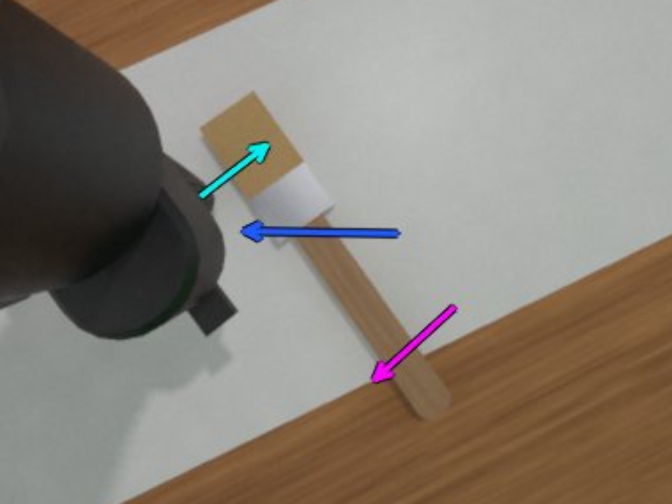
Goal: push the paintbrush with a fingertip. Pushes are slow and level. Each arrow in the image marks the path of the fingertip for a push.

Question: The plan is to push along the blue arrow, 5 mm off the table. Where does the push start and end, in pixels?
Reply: From (396, 233) to (245, 231)

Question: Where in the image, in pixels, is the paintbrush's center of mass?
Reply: (315, 235)

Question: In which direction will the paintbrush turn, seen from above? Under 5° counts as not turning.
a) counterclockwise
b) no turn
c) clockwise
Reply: b
